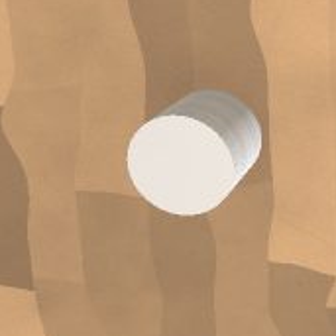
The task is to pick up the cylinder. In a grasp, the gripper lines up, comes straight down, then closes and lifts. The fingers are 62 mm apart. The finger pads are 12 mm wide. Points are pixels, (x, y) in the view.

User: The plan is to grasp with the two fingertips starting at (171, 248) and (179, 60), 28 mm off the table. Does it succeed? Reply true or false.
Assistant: true
